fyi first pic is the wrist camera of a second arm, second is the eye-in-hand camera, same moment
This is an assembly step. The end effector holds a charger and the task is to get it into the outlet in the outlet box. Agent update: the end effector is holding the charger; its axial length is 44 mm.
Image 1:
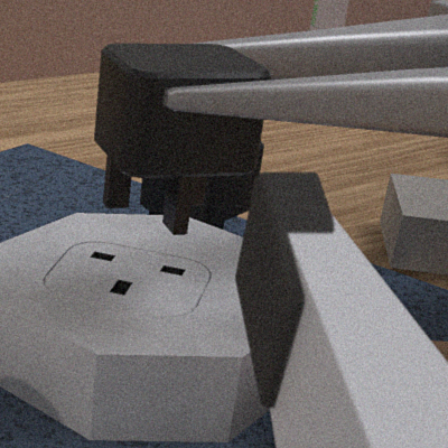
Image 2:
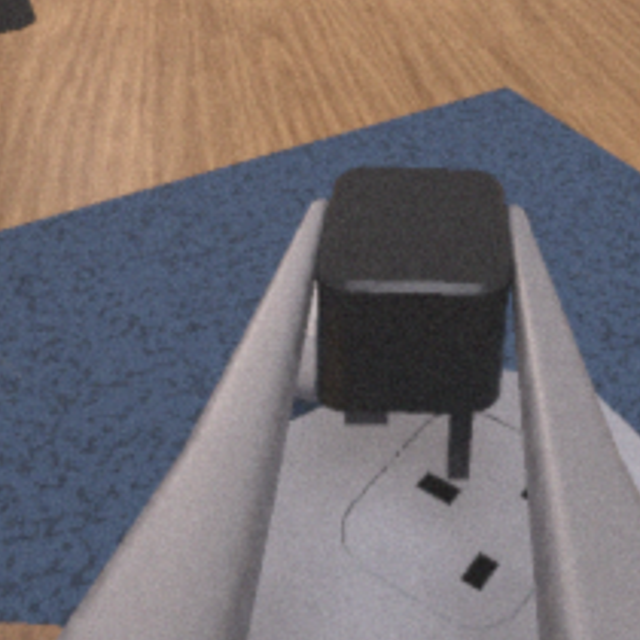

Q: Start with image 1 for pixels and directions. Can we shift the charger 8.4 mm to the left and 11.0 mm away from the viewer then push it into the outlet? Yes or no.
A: No. Turn the charger 34° clockwise, as seen from its upper end. Then make that move, and guide it straight in.
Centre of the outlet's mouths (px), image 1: [128, 276]
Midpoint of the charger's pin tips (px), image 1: [164, 218]
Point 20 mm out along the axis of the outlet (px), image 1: [134, 213]
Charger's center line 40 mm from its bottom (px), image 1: [182, 71]
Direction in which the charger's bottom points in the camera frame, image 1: [-0.06, 0.89, 0.45]
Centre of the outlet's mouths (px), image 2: [469, 505]
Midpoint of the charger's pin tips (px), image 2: [406, 419]
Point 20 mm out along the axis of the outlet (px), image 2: [474, 422]
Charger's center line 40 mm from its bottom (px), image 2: [416, 236]
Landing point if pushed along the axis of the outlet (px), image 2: [402, 522]
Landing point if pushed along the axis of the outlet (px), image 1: [156, 296]
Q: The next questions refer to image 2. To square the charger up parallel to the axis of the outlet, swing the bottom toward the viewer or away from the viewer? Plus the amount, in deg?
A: Toward, 1°
